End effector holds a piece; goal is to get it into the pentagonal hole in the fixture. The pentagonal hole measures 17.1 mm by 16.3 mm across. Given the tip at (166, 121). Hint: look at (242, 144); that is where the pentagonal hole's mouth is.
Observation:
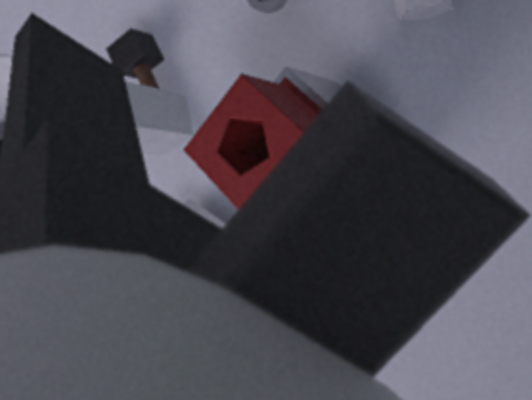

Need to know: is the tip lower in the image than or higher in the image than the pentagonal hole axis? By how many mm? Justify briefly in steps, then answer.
Tip at (166, 121), pentagonal hole at (242, 144)
Gap along the axis ≈ 38.6 mm
Pushed straight in, it lands at (242, 134)
Its miss has a component of 9.4 px toward the top of the picture
Scale that way ≈ 3.46 px/mm
Offset = 9.4 / 3.46 = 2.7 mm
=> 2.7 mm higher
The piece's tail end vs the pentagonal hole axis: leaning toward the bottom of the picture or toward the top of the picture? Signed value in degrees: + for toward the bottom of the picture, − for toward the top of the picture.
0
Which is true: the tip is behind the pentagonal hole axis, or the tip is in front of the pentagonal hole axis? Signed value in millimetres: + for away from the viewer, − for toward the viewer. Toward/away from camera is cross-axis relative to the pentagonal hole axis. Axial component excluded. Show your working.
Tip at (166, 121), pentagonal hole at (242, 144)
Gap along the axis ≈ 38.6 mm
Pushed straight in, it lands at (242, 134)
Its miss has a component of 1.6 px away from the viewer
Scale that way ≈ 3.07 px/mm
Offset = 1.6 / 3.07 = 0.5 mm
=> 0.5
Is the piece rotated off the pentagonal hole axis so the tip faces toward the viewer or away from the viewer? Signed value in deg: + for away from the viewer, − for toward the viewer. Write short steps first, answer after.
If it were straight, the piece would be seen about 35° from end-on
It's seen about 30° from end-on
Its tail end leans 35 - 30 = 5° toward the viewer, so its tip points away from the viewer
=> 5
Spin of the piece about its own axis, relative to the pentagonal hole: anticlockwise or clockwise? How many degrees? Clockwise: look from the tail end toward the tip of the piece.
0°
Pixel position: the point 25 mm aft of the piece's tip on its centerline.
(113, 112)
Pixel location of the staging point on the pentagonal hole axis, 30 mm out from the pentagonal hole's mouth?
(185, 135)
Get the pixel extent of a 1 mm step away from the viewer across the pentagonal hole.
3.1
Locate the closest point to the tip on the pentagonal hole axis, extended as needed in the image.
(166, 132)
